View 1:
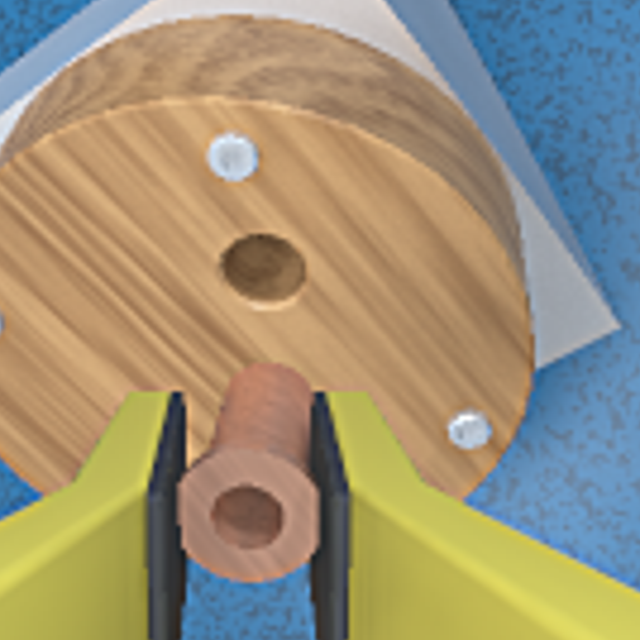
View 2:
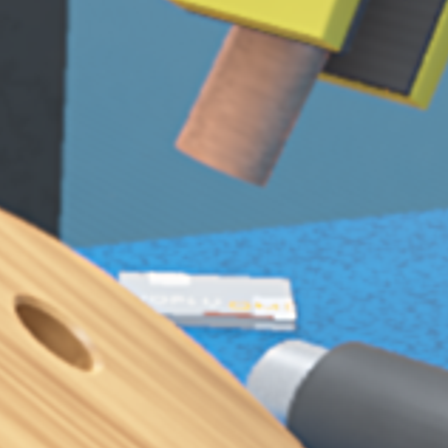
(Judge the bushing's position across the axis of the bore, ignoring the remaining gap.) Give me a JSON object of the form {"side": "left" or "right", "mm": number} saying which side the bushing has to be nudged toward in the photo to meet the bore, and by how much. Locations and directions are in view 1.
{"side": "left", "mm": 3.4}
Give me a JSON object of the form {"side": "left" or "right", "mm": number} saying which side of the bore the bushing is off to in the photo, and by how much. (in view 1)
{"side": "right", "mm": 3.4}
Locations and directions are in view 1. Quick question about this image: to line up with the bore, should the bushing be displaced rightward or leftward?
It should be displaced leftward.
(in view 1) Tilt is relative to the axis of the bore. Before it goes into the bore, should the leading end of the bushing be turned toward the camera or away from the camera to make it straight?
toward
